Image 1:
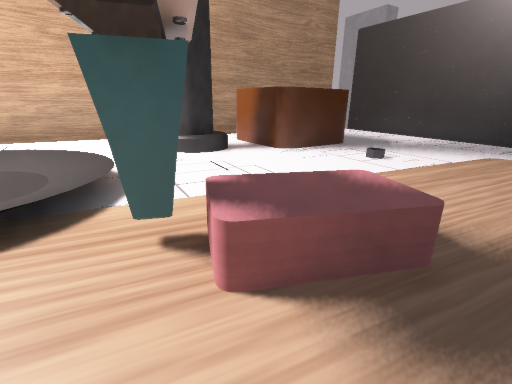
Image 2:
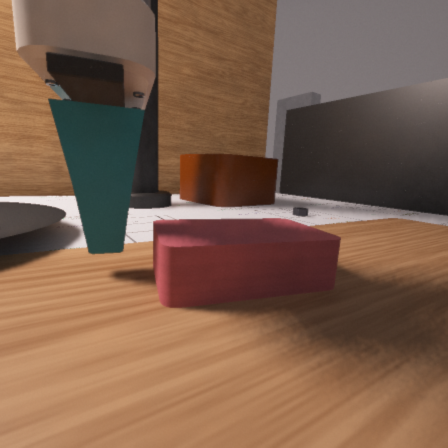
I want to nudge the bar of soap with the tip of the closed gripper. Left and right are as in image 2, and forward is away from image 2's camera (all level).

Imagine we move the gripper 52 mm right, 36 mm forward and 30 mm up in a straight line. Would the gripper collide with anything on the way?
Yes
